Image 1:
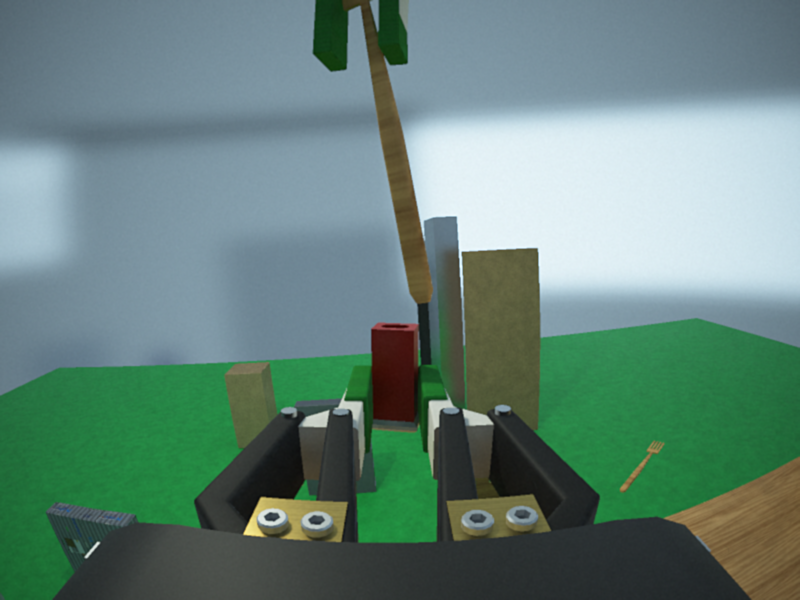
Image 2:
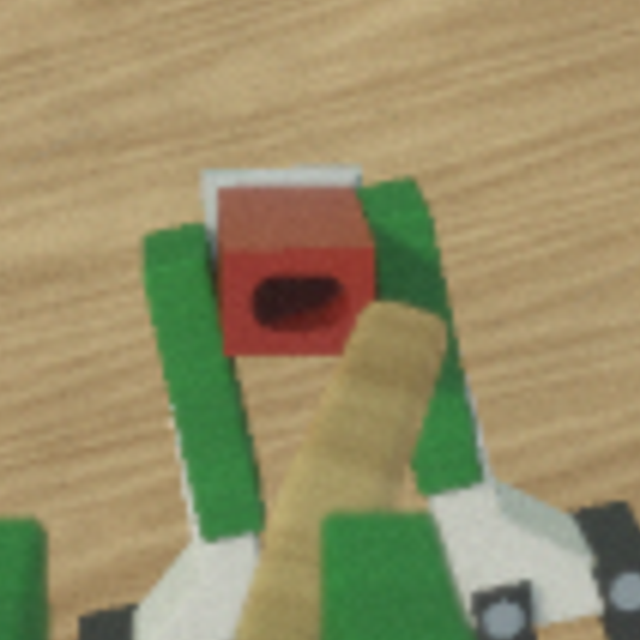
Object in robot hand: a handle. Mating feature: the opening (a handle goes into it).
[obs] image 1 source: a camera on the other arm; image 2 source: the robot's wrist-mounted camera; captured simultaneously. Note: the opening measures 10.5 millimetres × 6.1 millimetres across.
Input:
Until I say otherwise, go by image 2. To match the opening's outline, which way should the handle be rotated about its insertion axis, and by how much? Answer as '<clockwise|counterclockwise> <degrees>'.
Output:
counterclockwise 15
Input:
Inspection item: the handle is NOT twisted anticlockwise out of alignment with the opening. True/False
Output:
True
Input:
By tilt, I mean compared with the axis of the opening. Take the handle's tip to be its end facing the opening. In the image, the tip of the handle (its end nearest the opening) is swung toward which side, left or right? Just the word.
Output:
right
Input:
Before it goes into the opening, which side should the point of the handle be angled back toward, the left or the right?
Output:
It should be angled back toward the left.
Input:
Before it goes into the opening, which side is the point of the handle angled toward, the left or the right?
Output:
It's angled toward the right.
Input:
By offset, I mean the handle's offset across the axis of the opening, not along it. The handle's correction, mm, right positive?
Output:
-10 mm
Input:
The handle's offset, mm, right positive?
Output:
10 mm
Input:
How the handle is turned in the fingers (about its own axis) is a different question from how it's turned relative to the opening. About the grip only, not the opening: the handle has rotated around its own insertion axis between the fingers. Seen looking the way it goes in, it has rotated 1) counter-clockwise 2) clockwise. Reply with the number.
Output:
2
